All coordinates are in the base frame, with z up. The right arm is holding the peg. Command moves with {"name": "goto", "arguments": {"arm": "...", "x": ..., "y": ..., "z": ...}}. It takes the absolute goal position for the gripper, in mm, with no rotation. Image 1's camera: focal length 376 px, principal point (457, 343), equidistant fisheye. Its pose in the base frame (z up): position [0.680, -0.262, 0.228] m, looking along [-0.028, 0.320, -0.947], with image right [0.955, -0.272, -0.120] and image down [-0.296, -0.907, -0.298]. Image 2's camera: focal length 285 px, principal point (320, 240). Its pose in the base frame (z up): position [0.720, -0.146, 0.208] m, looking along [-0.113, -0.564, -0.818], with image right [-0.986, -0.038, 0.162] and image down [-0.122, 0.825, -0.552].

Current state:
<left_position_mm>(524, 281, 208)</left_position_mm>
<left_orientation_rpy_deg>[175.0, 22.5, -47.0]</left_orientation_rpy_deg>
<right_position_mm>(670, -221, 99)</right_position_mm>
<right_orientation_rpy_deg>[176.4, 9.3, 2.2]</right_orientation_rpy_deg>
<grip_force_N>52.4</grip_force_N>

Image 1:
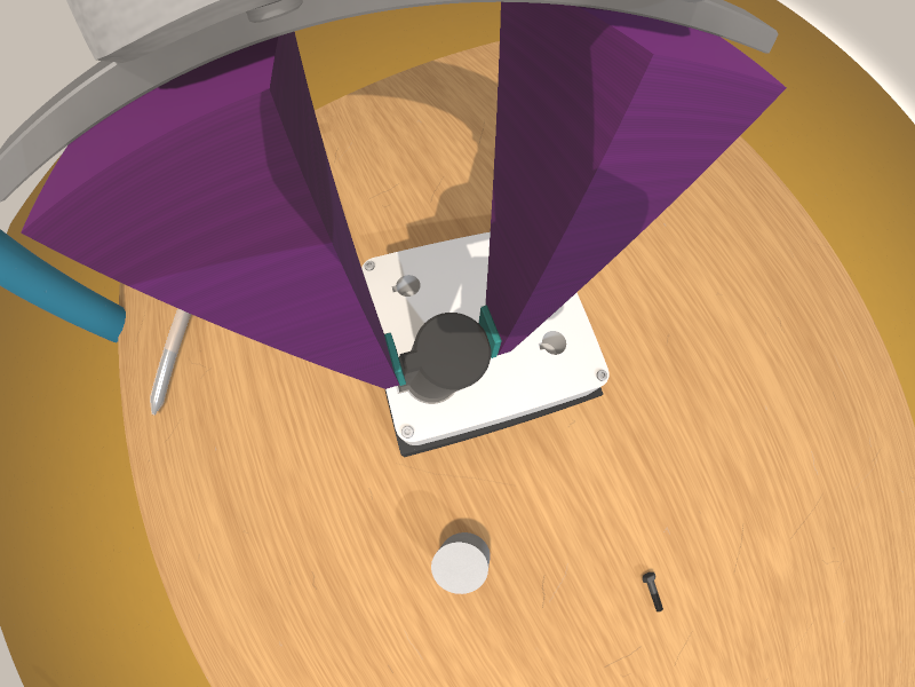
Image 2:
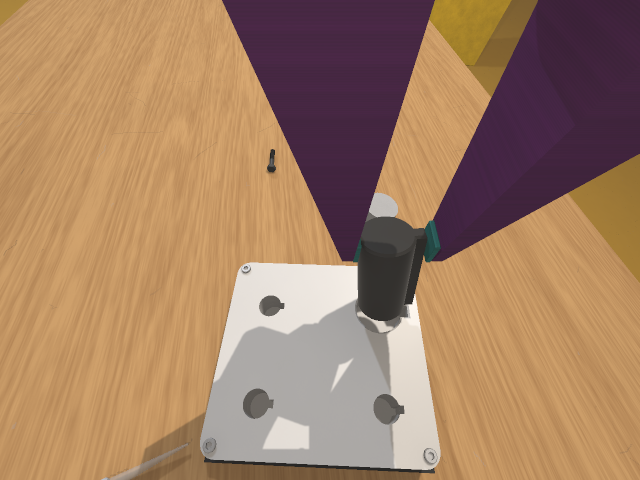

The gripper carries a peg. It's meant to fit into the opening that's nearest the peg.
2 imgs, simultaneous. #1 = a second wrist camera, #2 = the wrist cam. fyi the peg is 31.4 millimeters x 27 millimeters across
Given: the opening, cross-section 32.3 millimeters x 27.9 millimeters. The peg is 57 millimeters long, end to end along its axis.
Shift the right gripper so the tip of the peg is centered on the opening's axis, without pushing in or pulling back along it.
{"name": "goto", "arguments": {"arm": "right", "x": 669, "y": -220, "z": 99}}
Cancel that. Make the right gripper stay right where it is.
{"name": "goto", "arguments": {"arm": "right", "x": 670, "y": -221, "z": 99}}
